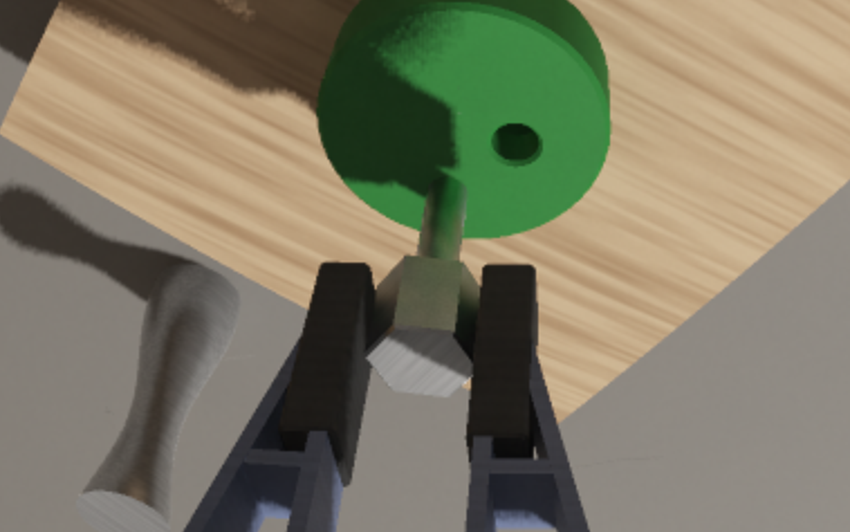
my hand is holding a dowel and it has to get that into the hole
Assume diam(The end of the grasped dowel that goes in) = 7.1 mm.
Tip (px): (447, 192)
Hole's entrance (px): (515, 144)
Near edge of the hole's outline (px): (517, 125)
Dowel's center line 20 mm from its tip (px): (435, 273)
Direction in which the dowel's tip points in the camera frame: [0.00, -0.54, 0.84]
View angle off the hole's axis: 38°
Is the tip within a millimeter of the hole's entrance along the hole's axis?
Yes
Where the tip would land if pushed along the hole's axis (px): (447, 192)
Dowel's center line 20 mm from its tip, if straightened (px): (435, 273)
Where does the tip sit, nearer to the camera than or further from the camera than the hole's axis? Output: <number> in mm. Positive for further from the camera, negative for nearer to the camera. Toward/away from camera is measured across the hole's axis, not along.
12.3
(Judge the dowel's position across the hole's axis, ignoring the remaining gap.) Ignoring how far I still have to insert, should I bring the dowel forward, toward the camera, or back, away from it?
I should bring it forward.
